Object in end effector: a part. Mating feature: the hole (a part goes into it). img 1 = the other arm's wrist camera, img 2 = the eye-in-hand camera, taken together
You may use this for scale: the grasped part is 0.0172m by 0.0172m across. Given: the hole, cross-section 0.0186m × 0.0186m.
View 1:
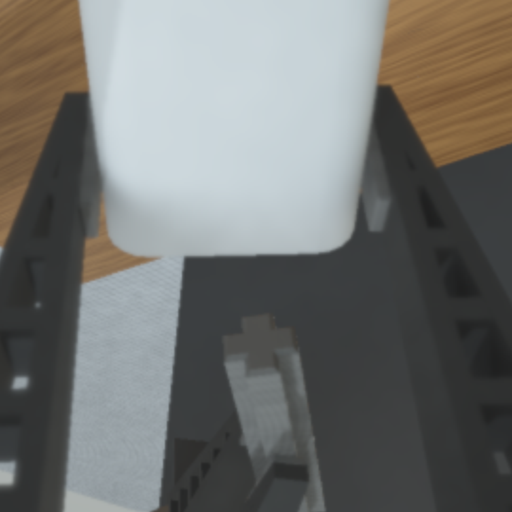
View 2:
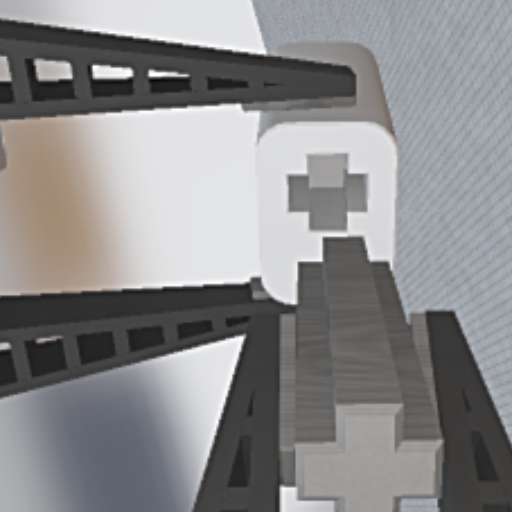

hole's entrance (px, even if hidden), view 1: [260, 193]
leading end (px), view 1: [259, 341]
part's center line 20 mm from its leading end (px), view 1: [270, 390]
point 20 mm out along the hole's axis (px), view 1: [256, 265]
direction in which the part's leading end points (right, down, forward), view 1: [-0.19, -0.75, -0.64]
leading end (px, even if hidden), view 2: [343, 279]
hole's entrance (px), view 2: [328, 194]
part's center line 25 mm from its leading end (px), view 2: [349, 323]
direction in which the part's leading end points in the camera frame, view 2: [-0.03, -0.44, 0.90]
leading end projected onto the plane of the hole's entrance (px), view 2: [335, 187]
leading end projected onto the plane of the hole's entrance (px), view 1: [267, 187]
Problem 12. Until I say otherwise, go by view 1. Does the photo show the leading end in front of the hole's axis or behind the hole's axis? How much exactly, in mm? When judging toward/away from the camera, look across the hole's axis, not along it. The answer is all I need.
1.8 mm behind
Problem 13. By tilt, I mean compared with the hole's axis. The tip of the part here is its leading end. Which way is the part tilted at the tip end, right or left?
Left
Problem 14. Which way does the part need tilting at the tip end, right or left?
Right
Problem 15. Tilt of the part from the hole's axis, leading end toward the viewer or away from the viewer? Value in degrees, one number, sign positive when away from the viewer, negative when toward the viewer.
-1
